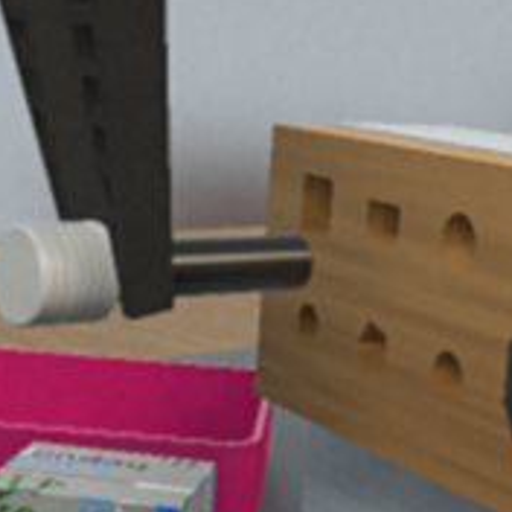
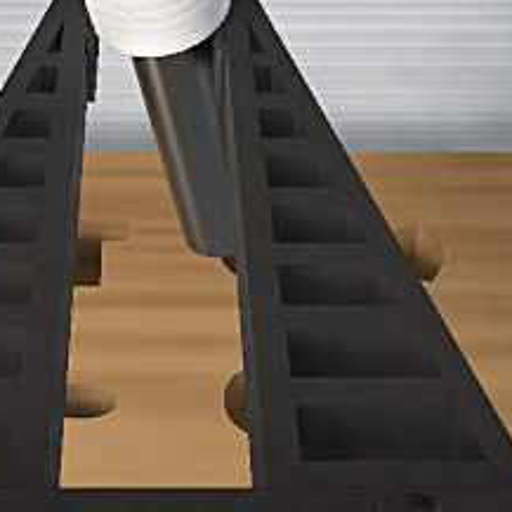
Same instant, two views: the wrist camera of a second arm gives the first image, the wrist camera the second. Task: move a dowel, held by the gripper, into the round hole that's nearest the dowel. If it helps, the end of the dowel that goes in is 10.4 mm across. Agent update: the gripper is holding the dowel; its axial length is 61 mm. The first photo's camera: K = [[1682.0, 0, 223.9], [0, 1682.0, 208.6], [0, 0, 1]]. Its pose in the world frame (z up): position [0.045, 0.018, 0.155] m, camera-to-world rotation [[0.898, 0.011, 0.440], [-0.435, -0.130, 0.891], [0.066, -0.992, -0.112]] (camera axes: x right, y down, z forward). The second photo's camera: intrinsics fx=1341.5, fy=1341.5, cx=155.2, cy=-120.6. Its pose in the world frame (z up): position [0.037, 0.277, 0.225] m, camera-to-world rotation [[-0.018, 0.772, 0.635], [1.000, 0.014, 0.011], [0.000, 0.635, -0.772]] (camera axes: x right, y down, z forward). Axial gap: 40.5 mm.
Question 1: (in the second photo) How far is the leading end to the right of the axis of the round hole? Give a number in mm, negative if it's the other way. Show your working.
Leading end at (219, 232), round hole at (260, 400)
Gap along the axis ≈ 40.5 mm
Pushed straight in, it lands at (212, 385)
Its miss has a component of 49.6 px to the left
Scale that way ≈ 6.3 px/mm
Offset = 49.6 / 6.3 = 7.9 mm
=> -7.9

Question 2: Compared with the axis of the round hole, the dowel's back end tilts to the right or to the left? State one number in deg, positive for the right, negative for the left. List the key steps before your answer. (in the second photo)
Leading end at (219, 232)
30 mm back along its center line: (183, 91)
If it were straight, that would be at (227, 88)
The difference has a component of 43.5 px to the left
At about 7.88 px/mm, that's 43.5 / 7.88 = 5.5 mm
Its back end leans asin(5.5 / 30) = 11° that way, so its leading end points to the right
=> -11

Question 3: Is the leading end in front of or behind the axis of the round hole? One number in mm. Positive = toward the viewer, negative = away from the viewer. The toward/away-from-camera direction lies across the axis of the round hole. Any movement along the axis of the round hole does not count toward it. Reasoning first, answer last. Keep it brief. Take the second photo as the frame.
The second photo: leading end at (219, 232), round hole at (260, 400)
The first photo: leading end at (300, 262), round hole at (458, 241)
Let g be the gap along the axis, d the offset away from the second photo's camera, and s the offset to the right in the second photo
s ≈ -7.9 mm
In the second photo it looks 21.3 mm out along the axis: 0.49 g + 0.87 d + 0.03 s = 21.3
In the first photo it looks 29.1 mm out along the axis: 0.82 g + 0.15 d + 0.55 s = 29.1
Solving: g = 40.4 mm, d = 2.0 mm
=> -2.0
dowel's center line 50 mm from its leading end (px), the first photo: (71, 272)
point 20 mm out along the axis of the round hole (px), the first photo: (373, 241)
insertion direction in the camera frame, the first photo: [0.89, 0.01, 0.46]
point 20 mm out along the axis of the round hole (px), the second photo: (267, 330)
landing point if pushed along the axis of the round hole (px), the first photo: (479, 260)
